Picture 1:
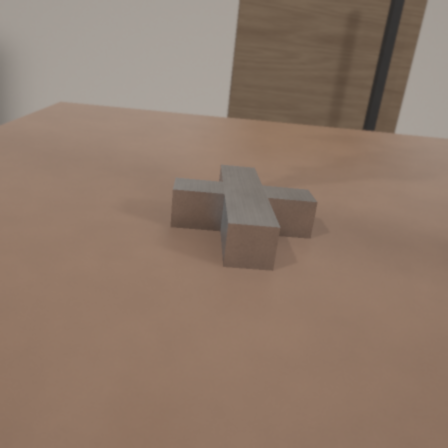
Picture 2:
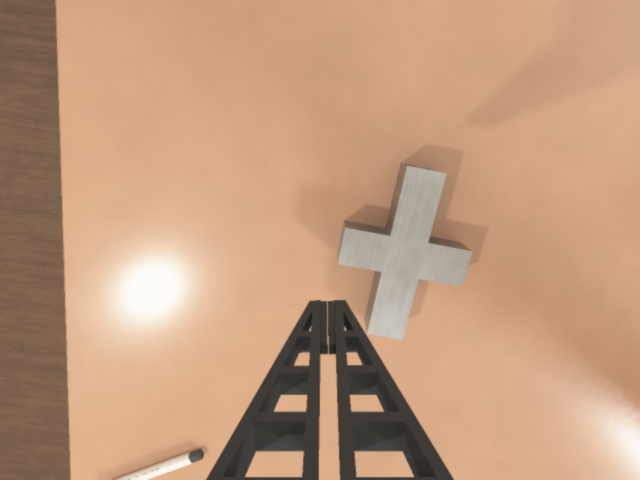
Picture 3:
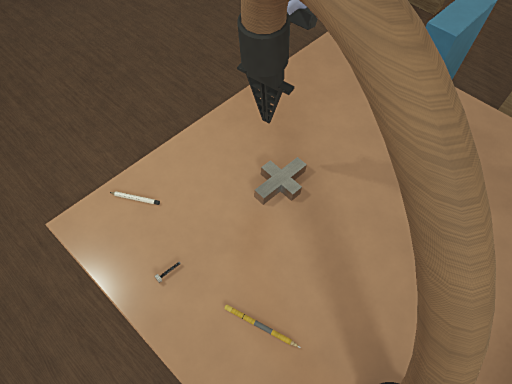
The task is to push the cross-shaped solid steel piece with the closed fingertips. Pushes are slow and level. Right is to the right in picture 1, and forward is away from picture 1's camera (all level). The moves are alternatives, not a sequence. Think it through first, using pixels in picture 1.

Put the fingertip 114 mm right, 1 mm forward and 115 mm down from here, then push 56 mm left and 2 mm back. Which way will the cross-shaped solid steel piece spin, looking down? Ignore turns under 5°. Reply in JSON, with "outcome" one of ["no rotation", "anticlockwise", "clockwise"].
Center of mass: (242, 207)
Path: (343, 216) to (253, 208)
The line of the push goes through the center of mass.
That leaves almost no lever to turn it.
Answer: {"outcome": "no rotation"}

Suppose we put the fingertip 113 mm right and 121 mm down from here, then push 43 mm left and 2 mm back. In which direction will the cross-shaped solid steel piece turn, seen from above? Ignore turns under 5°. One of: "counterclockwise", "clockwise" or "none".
Center of mass: (242, 207)
Path: (340, 226) to (271, 220)
The line of the push goes through the center of mass.
That leaves almost no lever to turn it.
Answer: none

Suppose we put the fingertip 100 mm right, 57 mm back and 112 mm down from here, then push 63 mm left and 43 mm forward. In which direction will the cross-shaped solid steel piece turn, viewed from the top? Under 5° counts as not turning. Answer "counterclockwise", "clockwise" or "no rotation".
Center of mass: (242, 207)
Path: (348, 249) to (218, 207)
Looking along the push, its line passes 18 mm left of the center of mass.
Pushing on the left turns it clockwise.
Answer: clockwise

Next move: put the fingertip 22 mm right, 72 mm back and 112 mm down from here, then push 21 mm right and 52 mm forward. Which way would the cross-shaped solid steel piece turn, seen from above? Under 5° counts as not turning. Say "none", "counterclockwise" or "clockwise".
Center of mass: (242, 207)
Path: (182, 248) to (229, 213)
The line of the push goes through the center of mass.
The fingertip meets that side 65° from head-on, so it slides along it, and the force ends up right of the center of mass.
That turns it counterclockwise.
Answer: counterclockwise
